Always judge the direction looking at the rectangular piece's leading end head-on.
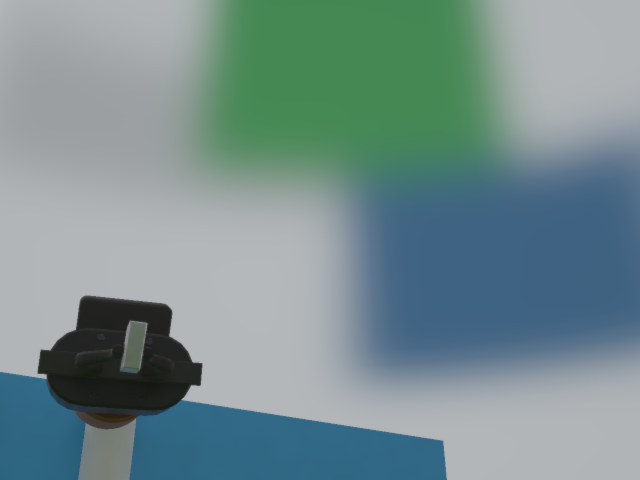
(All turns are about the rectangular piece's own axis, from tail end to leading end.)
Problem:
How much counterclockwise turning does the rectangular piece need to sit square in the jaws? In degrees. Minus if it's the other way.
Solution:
3
